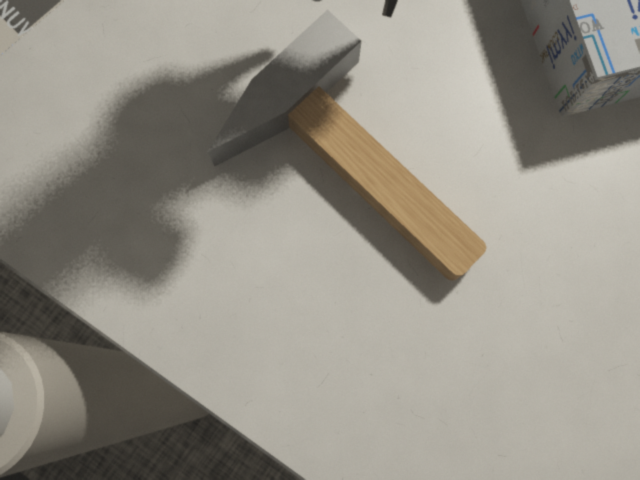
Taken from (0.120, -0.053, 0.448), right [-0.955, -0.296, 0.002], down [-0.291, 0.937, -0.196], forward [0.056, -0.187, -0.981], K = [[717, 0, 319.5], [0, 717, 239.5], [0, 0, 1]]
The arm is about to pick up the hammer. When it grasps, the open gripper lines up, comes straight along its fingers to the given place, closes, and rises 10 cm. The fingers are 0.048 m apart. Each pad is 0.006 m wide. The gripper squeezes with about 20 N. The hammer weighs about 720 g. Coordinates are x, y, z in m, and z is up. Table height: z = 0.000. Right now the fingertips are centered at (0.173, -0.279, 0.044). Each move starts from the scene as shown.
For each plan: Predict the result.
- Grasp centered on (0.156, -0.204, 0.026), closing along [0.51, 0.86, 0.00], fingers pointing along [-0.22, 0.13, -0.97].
The fingers miss it, and close on air.
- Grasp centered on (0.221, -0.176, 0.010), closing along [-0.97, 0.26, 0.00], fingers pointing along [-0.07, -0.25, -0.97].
It swings in the fingers, since they grip too far from its center of mass.
